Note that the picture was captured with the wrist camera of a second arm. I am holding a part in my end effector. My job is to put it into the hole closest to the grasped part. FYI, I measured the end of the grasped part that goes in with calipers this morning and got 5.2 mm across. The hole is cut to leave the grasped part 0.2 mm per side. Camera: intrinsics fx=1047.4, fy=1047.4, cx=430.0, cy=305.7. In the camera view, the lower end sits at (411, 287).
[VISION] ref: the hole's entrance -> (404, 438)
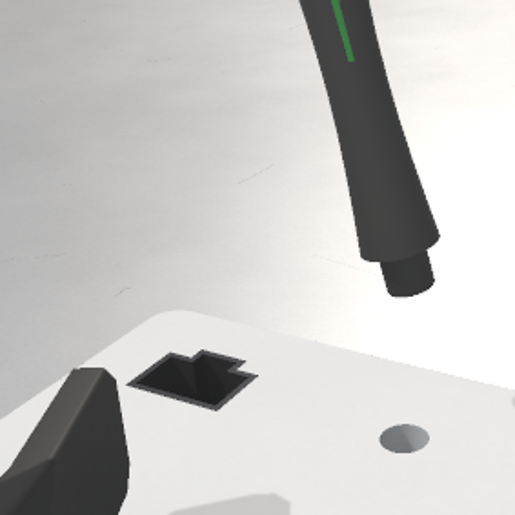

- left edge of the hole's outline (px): (379, 439)
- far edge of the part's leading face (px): (411, 278)
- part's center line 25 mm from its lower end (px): (348, 54)
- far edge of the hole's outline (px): (404, 424)
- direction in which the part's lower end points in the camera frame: [0.23, 0.89, 0.39]
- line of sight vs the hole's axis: 54.6 degrees
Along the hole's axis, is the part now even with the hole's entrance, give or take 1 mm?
no
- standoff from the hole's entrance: 17.0 mm
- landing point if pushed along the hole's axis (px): (415, 420)
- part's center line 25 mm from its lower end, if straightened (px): (404, 51)
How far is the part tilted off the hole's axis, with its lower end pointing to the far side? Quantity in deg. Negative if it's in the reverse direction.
-4.9
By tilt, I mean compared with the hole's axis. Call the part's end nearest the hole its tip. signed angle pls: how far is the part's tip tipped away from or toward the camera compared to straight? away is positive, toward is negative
-4.9°
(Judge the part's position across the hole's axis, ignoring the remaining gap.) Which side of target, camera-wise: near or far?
Far.
